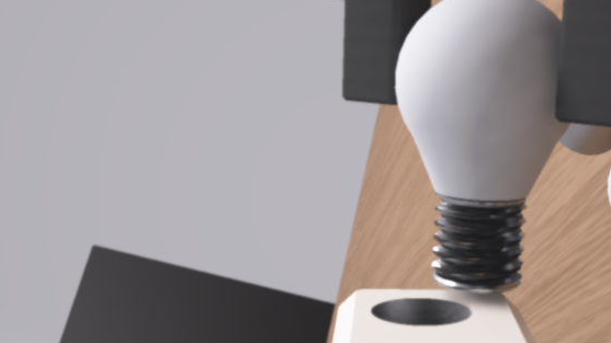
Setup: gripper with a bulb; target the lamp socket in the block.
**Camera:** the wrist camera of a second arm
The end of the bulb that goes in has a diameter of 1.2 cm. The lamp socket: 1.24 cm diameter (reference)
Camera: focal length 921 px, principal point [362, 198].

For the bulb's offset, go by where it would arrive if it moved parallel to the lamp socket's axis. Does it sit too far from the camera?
Yes.

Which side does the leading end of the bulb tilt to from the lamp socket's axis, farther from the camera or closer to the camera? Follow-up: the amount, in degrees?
1° farther

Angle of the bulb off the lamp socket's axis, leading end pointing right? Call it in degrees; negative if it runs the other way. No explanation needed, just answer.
-2

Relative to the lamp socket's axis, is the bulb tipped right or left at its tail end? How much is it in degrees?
2° right

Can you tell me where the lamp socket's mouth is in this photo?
[421, 311]

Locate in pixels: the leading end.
[476, 281]

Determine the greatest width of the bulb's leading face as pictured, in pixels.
88

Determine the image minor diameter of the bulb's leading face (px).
24

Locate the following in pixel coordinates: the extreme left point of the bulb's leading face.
[432, 279]

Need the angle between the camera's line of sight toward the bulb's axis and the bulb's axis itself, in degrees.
74

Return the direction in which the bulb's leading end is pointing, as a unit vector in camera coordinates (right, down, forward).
[-0.03, 0.98, 0.19]

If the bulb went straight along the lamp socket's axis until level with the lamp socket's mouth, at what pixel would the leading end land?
[476, 293]
